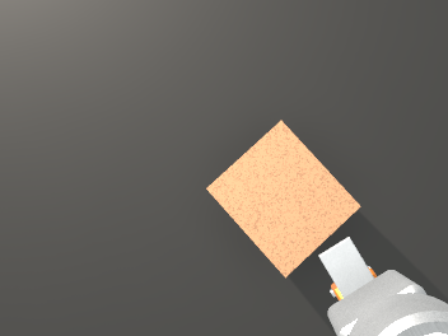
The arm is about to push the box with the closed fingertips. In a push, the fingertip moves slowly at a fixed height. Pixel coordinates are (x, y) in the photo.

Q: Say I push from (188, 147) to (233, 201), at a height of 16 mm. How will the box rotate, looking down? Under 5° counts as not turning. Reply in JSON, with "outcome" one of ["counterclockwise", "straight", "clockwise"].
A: {"outcome": "counterclockwise"}
